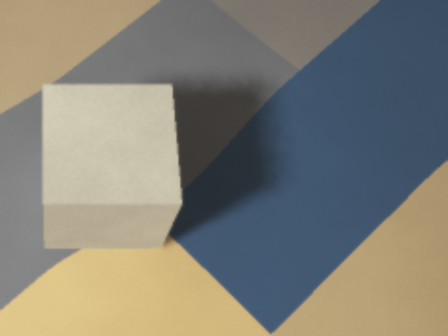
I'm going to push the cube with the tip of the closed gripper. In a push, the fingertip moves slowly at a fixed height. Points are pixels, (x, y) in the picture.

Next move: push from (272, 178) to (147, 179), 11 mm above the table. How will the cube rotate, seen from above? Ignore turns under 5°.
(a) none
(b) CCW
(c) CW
a
